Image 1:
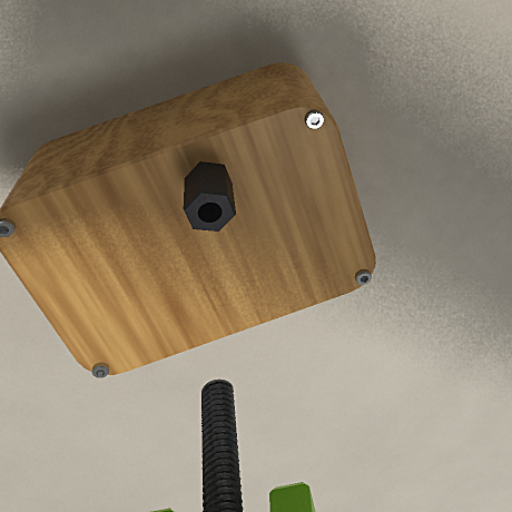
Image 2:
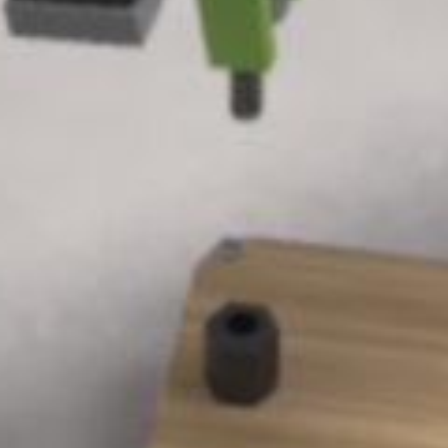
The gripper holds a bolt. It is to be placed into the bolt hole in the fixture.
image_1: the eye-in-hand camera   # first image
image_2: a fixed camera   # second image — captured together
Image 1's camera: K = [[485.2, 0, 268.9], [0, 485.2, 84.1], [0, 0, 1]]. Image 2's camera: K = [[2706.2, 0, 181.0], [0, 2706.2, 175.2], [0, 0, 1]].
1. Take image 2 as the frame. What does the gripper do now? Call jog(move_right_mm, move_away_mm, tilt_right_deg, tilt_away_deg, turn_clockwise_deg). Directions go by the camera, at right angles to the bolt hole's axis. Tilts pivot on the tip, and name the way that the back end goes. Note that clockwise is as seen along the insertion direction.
jog(0.0, 0.1, 0, 0, 0)
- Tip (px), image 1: [217, 389]
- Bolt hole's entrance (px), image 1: [210, 212]
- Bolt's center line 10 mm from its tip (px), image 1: [220, 461]
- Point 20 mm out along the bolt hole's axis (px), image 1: [212, 274]
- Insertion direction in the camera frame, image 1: [-0.14, -0.36, 0.92]
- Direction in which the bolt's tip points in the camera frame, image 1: [-0.14, -0.36, 0.92]
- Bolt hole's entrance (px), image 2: [242, 324]
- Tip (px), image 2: [246, 112]
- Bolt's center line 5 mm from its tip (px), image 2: [246, 86]
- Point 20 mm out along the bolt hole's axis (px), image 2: [244, 231]
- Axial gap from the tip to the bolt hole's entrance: 44.2 mm
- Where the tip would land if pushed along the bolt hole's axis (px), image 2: [241, 324]
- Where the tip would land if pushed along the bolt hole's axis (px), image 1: [209, 212]

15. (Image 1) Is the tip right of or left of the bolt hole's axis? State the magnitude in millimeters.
Left, 0.1 mm
